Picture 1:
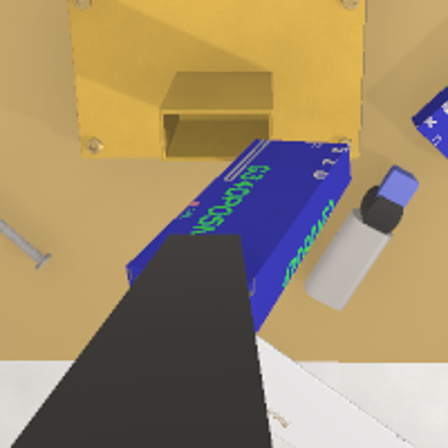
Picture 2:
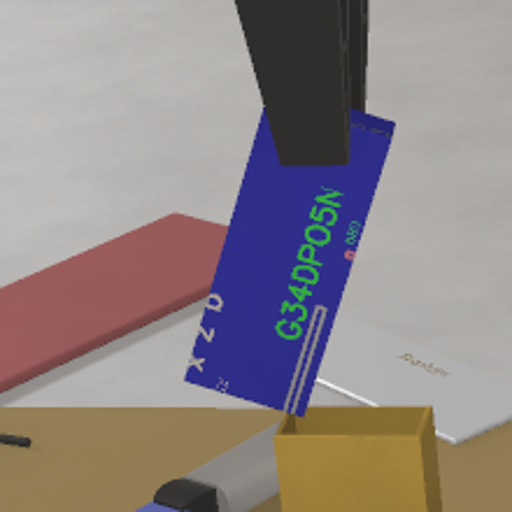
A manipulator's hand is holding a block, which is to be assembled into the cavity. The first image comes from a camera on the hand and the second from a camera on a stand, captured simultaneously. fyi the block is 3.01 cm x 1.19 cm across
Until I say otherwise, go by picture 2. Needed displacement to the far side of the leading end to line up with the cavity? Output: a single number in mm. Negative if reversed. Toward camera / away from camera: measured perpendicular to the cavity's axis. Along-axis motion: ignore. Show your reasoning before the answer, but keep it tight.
Picture 2: leading end at [246, 389], cavity at [353, 420]
Picture 1: leading end at [303, 158], cavity at [216, 135]
Let g be the gap along the axis, d the offset away from picture 2's camera, and s the offset to the right in picture 2
s ≈ -24.6 mm
In picture 2 it looks 10.2 mm out along the axis: 0.9 g + 0.43 d + 0.01 s = 10.2
In picture 1 it looks 1.8 mm out along the axis: 0.37 g + 0.82 d + 0.43 s = 1.8
Solving: g = 5.6 mm, d = 12.6 mm
So: -12.6

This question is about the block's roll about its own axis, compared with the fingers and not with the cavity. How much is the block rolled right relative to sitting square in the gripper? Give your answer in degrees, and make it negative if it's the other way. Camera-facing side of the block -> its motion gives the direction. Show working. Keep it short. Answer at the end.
Across its leading end, its midline runs from [187, 371] to [306, 407]
Square in the fingers, that would run from [188, 368] to [305, 410]
So it's rolled about 6° right
So: 6

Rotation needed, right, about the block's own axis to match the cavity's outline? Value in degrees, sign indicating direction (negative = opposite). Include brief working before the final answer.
Across its leading end, its midline runs from [187, 371] to [306, 407]
Matched to the cavity, that would run from [188, 368] to [305, 410]
So it's rolled about 6° right
So: -6

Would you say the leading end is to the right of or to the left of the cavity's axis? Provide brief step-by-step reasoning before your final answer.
Leading end at [246, 389], cavity at [353, 420]
Gap along the axis ≈ 5.6 mm
Pushed straight in, it lands at [249, 410]
Its miss has a component of 102.0 px left
Scale that way ≈ 4.14 px/mm
Offset = 102.0 / 4.14 = 24.6 mm
So: Left

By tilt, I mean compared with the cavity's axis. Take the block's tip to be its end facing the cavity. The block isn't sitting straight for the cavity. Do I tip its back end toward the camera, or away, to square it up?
Away

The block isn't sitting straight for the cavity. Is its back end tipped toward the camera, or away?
Toward
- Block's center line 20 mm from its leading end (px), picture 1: [280, 187]
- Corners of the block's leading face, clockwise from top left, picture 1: [256, 138], [348, 143], [351, 179], [260, 173]
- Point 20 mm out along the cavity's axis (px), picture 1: [211, 161]
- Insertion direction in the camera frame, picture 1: [0.00, -0.30, 0.95]
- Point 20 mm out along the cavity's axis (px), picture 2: [345, 344]
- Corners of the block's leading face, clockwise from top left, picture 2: [191, 361], [308, 397], [303, 418], [183, 381]
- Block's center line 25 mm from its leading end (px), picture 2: [274, 299]
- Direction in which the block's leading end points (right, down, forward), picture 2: [-0.27, 0.87, 0.42]
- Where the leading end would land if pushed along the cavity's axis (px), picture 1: [302, 151]
